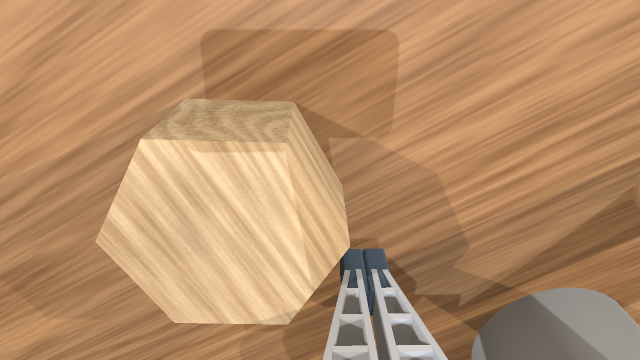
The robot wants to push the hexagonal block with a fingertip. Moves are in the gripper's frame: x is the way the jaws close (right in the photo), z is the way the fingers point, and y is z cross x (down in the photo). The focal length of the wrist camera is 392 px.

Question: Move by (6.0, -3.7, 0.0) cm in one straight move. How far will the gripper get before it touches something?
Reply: All the way

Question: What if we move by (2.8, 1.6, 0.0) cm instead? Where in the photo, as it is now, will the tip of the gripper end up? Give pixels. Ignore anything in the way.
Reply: (419, 287)

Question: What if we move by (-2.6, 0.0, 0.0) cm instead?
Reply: (302, 261)

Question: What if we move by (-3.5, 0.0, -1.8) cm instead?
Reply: (280, 289)

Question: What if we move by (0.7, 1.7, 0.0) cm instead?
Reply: (374, 290)
